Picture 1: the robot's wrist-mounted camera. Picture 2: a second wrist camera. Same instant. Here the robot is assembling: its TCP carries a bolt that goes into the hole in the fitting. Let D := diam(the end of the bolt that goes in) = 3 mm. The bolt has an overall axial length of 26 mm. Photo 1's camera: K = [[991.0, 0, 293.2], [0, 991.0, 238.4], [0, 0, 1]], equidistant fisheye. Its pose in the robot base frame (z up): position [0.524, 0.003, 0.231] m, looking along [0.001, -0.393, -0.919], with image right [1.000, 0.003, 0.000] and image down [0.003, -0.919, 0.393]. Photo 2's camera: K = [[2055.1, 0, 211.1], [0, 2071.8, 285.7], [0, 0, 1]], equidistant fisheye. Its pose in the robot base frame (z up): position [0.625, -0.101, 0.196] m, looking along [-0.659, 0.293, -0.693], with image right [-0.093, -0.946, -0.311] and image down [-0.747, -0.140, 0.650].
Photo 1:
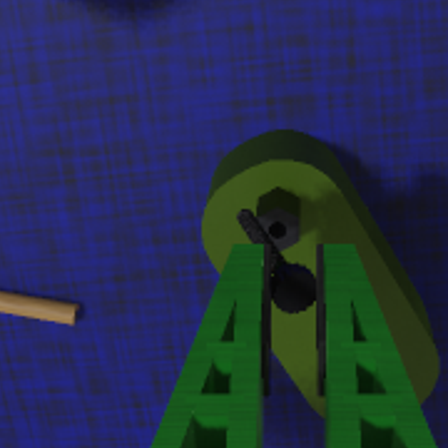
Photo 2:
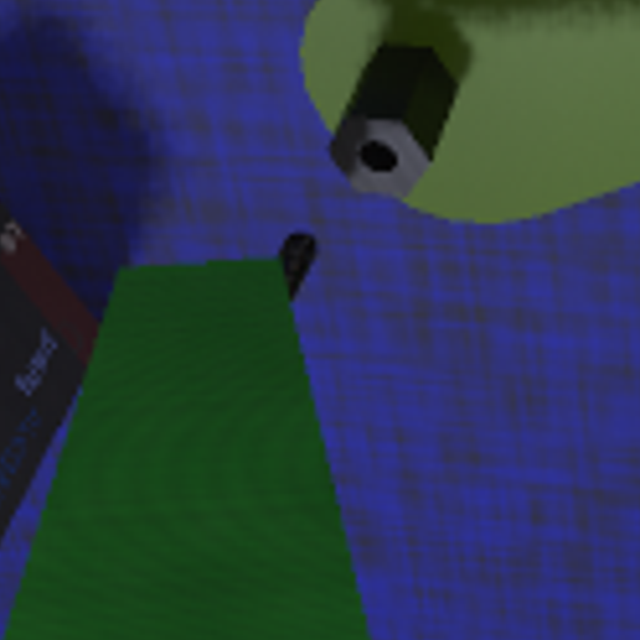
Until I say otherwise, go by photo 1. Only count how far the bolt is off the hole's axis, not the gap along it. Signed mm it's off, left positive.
5.9 mm

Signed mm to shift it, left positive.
-5.9 mm

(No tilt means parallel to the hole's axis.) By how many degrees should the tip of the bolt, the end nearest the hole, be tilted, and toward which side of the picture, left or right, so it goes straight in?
20° to the right

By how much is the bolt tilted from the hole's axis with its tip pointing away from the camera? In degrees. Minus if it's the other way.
-4

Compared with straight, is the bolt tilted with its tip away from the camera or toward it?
It's tilted with its tip toward the camera.

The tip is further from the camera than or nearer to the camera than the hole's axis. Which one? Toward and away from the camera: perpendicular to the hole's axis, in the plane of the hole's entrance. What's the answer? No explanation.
Nearer
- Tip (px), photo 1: (244, 216)
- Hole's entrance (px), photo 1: (277, 230)
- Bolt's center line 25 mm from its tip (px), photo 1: (294, 289)
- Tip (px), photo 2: (301, 247)
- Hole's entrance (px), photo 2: (378, 157)
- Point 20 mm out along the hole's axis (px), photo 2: (310, 321)
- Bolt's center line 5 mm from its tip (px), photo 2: (289, 270)
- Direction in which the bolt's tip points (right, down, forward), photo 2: [0.24, -0.37, 0.90]
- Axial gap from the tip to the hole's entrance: 6.0 mm
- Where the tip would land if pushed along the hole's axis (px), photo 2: (321, 201)
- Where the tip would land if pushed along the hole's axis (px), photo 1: (246, 203)
